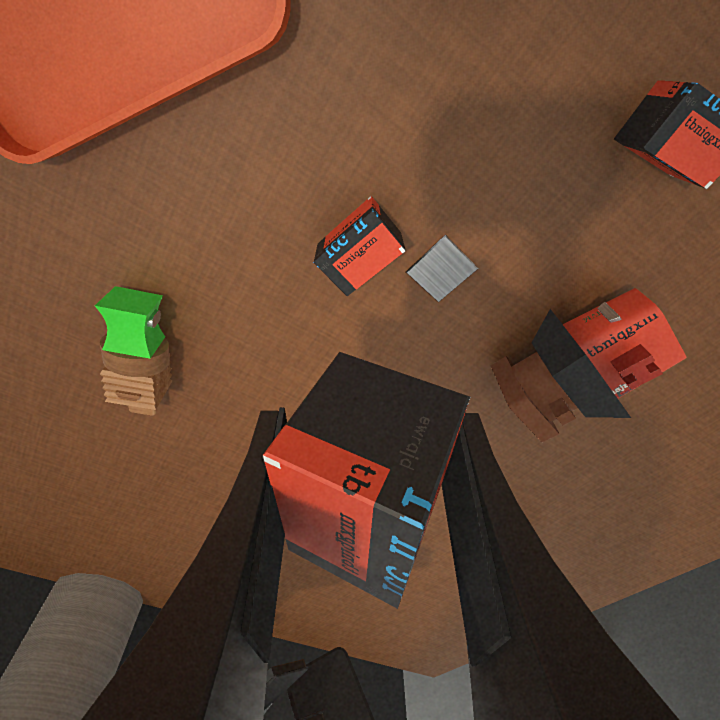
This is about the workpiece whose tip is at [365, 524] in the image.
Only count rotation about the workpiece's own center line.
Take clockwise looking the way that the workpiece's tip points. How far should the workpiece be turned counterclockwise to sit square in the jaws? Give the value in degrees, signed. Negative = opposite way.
25

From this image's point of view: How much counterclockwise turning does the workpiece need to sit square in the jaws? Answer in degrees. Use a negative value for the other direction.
25

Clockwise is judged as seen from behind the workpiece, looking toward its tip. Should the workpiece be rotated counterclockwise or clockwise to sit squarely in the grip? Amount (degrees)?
counterclockwise, 25 deg

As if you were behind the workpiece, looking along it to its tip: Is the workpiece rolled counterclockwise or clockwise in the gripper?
clockwise
